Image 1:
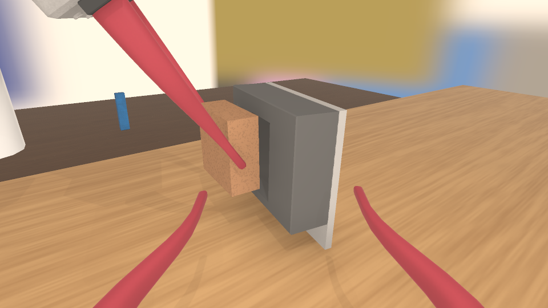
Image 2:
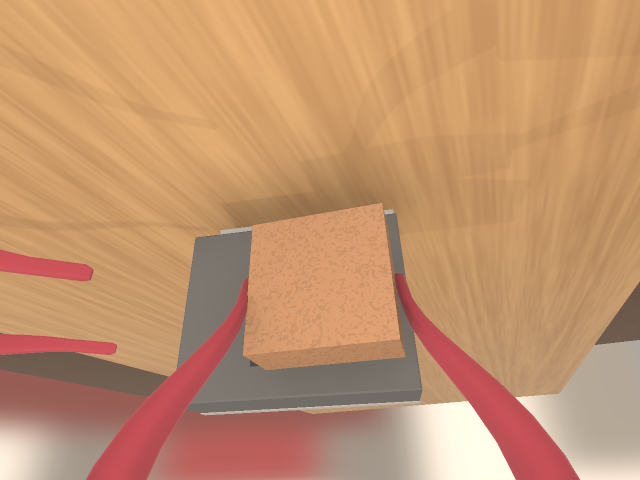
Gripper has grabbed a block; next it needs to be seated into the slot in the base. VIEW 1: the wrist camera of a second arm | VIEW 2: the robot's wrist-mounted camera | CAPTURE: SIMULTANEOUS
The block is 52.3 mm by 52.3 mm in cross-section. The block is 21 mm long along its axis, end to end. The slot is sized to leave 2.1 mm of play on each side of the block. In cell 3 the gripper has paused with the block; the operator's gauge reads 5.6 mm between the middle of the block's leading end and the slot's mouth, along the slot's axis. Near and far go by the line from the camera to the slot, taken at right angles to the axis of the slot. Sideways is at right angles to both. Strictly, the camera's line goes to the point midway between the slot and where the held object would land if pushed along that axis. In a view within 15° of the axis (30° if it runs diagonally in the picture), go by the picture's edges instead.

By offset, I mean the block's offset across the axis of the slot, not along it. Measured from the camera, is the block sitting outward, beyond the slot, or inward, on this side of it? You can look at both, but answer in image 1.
Outward
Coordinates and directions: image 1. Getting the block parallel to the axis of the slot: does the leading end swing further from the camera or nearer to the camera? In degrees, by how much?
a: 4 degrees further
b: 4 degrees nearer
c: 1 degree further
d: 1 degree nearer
b
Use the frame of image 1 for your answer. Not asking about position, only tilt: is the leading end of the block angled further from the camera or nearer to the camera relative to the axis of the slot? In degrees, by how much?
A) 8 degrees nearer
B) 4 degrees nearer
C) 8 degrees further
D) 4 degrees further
D
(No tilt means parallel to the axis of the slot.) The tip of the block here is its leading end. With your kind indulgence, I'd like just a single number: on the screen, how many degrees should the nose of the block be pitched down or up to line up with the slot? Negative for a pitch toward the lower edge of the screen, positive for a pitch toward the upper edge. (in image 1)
-3°
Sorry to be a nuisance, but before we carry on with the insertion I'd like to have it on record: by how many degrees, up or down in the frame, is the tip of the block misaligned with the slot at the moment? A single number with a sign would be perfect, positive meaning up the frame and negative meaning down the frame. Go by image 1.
+3°
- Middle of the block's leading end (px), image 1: [241, 142]
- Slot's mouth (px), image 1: [251, 150]
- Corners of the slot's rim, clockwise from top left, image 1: [236, 103], [269, 122], [268, 202], [238, 170]
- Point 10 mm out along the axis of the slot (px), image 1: [238, 152]
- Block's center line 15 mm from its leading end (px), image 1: [222, 146]
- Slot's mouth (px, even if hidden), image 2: [318, 292]
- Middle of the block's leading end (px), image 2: [330, 297]
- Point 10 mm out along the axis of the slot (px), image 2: [313, 283]
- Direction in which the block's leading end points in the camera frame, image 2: [0.26, 0.50, 0.83]
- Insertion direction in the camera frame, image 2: [0.18, 0.49, 0.86]
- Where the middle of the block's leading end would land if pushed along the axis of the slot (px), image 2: [332, 302]
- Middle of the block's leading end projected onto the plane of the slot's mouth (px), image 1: [248, 141]
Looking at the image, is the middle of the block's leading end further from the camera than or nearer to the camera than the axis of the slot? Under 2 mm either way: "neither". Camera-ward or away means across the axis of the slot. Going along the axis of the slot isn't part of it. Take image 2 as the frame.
Nearer
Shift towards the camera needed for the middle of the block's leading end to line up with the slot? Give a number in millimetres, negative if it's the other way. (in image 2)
-6.6
